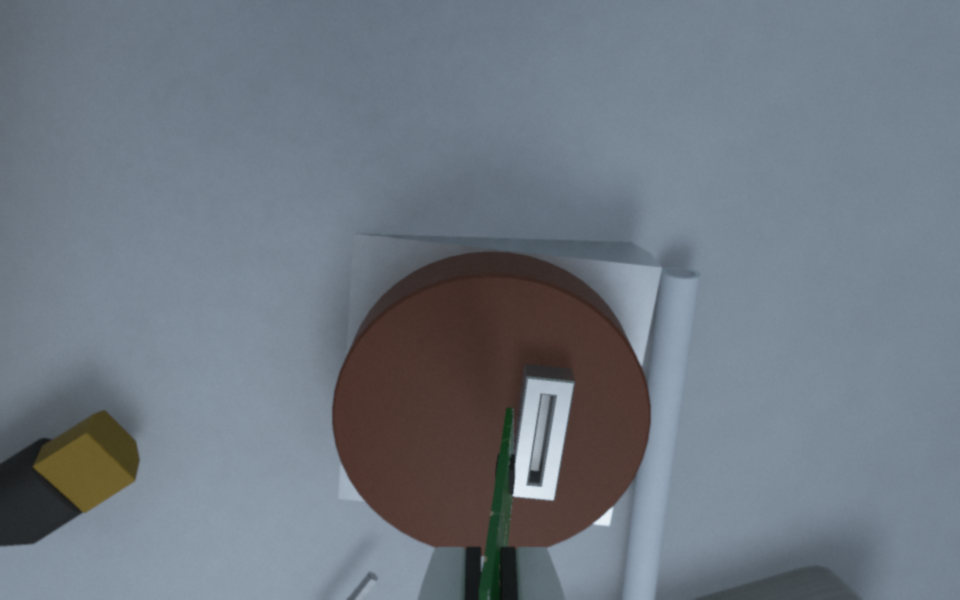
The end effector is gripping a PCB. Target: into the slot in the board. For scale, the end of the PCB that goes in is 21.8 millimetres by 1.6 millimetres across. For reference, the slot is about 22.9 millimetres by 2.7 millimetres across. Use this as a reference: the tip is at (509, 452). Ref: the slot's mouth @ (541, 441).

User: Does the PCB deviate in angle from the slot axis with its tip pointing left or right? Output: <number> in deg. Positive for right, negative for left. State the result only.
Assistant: 5.4
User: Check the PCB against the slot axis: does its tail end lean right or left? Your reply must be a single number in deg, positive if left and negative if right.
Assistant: 5.4
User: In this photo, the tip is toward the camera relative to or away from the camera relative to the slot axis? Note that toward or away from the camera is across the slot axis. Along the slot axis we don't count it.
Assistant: toward
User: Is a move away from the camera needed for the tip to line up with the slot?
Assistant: yes
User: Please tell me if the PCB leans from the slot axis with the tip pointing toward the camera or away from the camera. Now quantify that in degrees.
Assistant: away, 1.4°
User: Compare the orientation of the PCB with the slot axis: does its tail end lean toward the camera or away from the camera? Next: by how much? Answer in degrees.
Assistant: toward, 1.4°
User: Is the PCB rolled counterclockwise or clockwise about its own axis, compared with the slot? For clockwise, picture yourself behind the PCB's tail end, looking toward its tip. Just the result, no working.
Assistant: counterclockwise
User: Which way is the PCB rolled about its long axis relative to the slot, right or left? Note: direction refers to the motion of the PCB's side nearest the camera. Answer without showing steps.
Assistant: left
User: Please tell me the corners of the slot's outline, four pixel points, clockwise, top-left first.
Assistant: (542, 395), (554, 396), (540, 485), (528, 483)
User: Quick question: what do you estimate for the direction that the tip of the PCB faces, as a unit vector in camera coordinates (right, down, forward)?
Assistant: [0.10, -0.32, 0.94]
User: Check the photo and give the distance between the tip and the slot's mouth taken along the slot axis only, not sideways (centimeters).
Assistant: 0.84 cm
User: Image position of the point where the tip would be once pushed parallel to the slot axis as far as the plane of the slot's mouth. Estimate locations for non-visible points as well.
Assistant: (508, 433)
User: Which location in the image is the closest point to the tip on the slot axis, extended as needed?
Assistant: (544, 461)
